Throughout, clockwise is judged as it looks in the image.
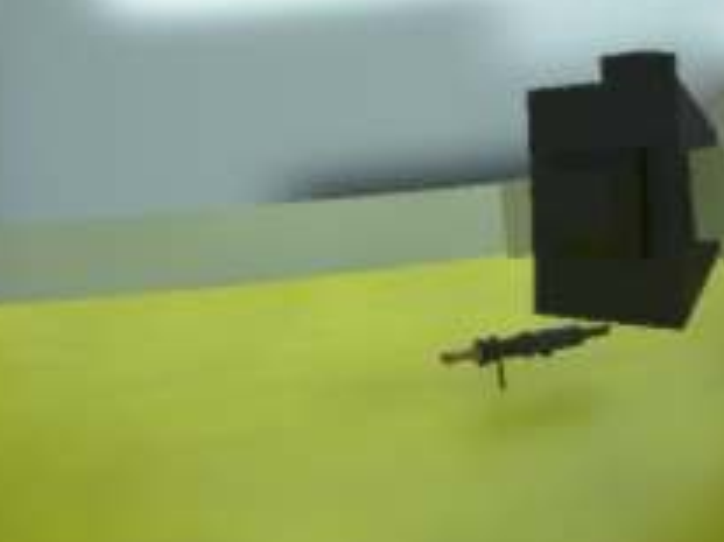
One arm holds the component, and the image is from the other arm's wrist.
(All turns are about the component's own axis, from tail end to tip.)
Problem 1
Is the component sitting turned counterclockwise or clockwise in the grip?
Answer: Clockwise

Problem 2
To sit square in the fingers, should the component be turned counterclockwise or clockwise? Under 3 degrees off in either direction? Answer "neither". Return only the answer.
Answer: Counterclockwise
